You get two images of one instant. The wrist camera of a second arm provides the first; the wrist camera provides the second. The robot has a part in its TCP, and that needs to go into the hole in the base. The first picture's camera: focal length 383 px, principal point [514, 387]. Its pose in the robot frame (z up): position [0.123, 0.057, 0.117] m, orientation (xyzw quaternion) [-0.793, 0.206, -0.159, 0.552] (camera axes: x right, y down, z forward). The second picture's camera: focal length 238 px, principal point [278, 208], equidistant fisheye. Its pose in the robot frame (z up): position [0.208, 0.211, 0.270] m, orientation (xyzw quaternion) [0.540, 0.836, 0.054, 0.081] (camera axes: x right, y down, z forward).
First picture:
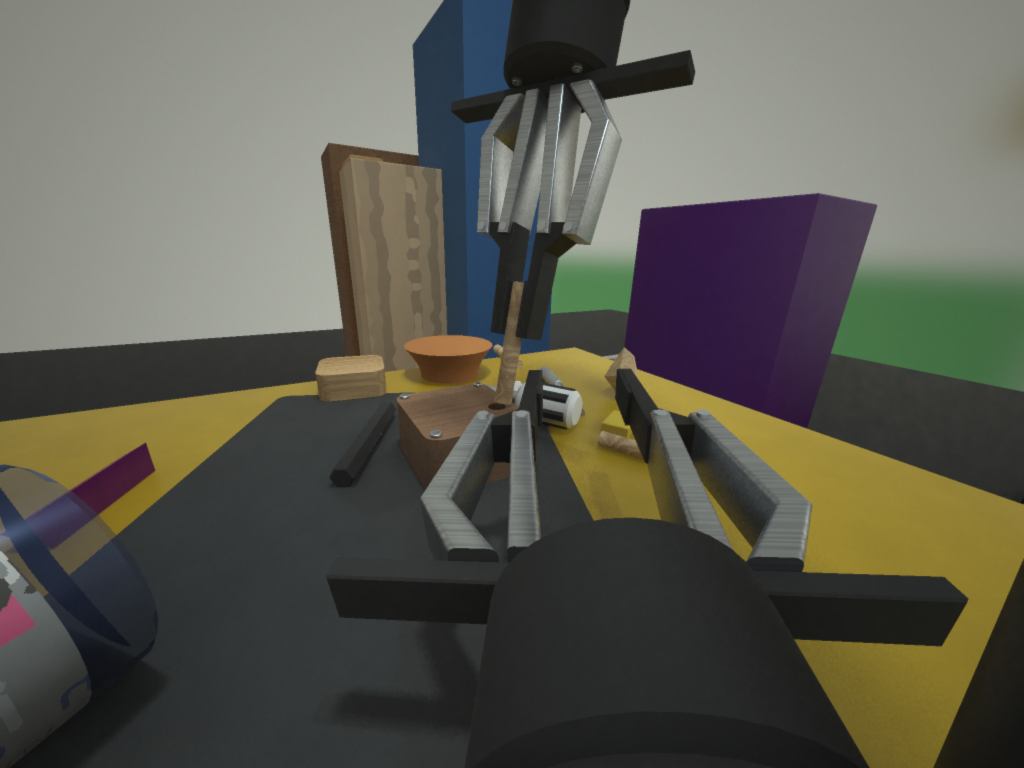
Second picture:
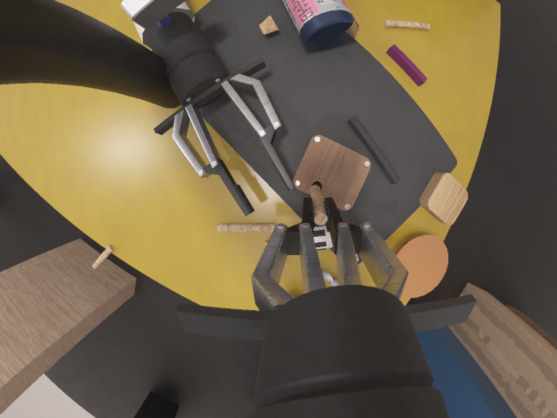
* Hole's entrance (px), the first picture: [496, 406]
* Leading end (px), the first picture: [502, 402]
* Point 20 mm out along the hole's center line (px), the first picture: [497, 373]
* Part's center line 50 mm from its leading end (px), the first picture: [516, 315]
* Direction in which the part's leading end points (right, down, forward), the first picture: [-0.16, 0.97, 0.17]
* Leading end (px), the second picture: [315, 189]
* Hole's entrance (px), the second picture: [316, 186]
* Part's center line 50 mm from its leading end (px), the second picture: [319, 209]
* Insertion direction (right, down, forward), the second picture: [0.08, -0.18, 0.98]
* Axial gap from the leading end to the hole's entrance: 2 mm
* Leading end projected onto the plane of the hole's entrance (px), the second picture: [315, 189]
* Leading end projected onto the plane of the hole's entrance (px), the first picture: [502, 405]
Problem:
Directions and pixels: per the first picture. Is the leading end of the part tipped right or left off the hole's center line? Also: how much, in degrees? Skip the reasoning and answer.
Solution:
Left, 8.2 degrees
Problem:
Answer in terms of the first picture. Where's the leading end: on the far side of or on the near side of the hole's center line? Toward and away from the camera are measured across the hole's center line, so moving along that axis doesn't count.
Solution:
Far side
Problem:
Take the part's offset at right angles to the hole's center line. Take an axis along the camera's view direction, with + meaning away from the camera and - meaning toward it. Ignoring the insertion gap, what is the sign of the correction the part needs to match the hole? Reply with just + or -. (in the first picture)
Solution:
-
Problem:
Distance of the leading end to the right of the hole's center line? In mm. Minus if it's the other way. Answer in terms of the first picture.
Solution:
3
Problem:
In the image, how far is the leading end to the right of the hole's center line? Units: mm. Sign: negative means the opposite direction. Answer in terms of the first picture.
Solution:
3
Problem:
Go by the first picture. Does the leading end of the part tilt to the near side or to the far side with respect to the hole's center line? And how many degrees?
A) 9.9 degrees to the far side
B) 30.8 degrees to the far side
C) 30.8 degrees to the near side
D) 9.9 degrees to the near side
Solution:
D
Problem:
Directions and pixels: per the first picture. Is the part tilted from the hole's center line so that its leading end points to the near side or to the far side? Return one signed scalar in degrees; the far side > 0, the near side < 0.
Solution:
-9.9
